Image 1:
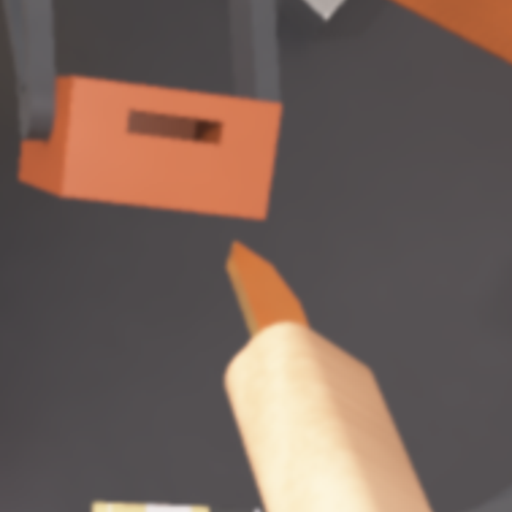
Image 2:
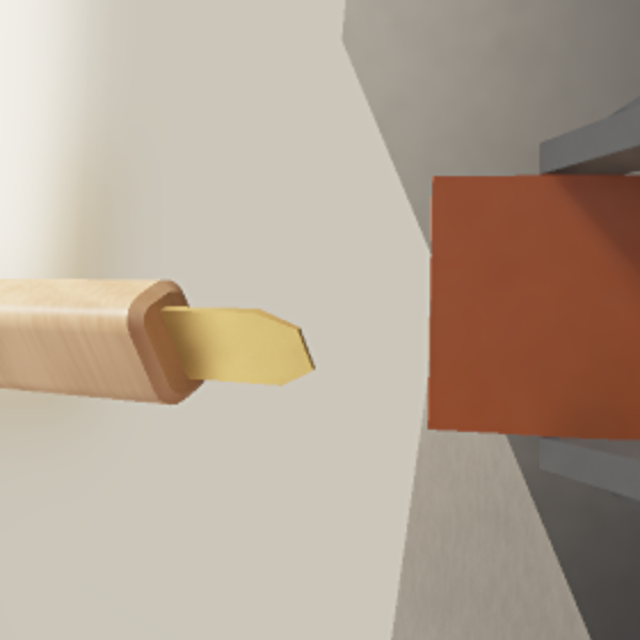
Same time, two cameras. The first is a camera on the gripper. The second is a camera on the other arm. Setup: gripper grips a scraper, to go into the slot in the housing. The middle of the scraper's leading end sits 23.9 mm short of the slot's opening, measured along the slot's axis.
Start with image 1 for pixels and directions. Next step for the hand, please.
Tilt the scraper's back end 26° up in the image, pivoting on its tip. Turn it 27° counterclockwise, as seen from its back end. Shift the scraper 6.8 mm left and 17.7 mm up in the image. Then guide it straight in.
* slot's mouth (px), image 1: (175, 127)
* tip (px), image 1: (252, 255)
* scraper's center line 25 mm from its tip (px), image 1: (288, 351)
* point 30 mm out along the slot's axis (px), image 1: (222, 132)
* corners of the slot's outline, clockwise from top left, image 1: (128, 109), (223, 121), (220, 144), (126, 133)
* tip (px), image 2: (306, 349)
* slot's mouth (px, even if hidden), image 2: (437, 301)
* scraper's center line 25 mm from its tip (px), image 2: (199, 343)
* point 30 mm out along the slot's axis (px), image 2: (234, 296)
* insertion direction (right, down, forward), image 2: [0.96, 0.03, -0.29]
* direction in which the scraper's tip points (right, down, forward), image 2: [0.73, 0.02, -0.68]
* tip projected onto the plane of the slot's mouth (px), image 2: (457, 355)
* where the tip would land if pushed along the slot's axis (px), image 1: (213, 241)
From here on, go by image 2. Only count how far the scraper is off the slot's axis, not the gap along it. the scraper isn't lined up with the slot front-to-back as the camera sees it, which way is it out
back, away from the camera
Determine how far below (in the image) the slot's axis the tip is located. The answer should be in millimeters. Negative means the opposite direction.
7.7
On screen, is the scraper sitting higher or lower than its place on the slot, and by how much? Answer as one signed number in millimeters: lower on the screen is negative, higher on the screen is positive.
-7.7 mm
